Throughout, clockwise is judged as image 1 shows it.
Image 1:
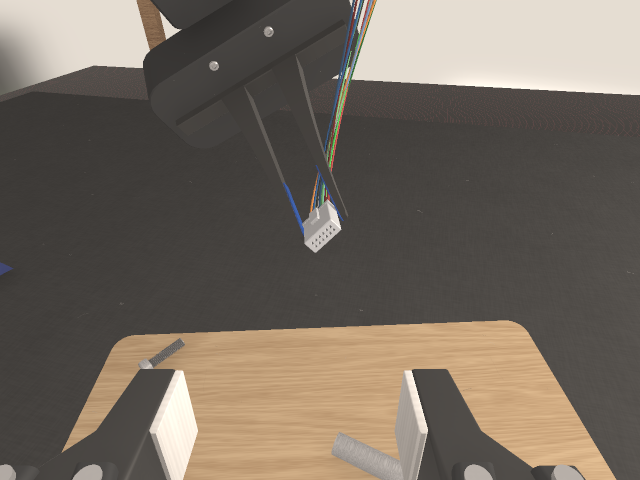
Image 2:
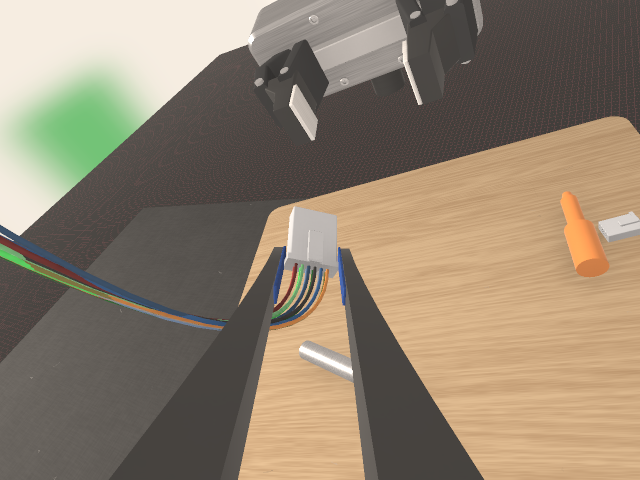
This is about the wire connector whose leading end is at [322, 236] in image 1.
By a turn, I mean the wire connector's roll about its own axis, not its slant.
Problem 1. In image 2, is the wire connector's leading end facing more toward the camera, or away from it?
away
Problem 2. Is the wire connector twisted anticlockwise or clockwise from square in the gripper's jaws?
anticlockwise
